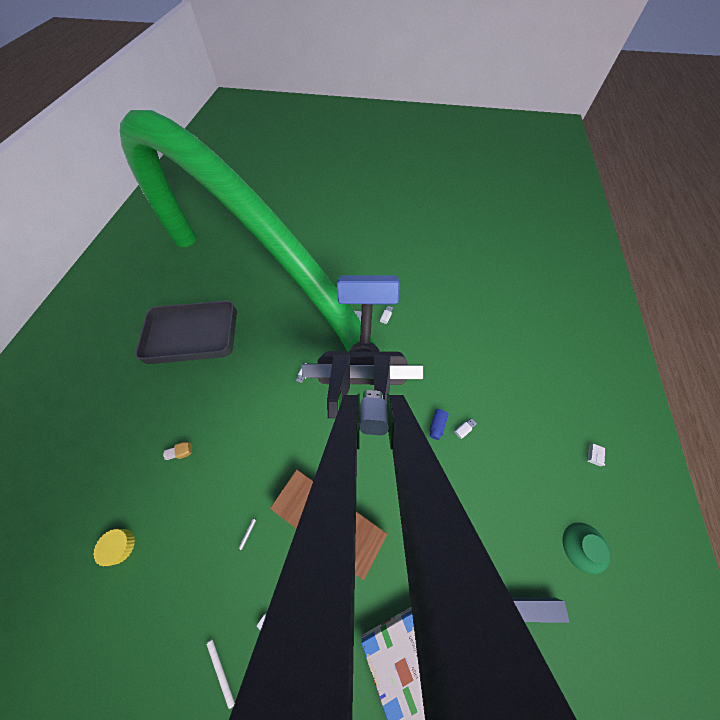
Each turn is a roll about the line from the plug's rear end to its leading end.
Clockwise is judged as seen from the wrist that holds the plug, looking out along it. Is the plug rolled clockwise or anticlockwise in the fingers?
Clockwise
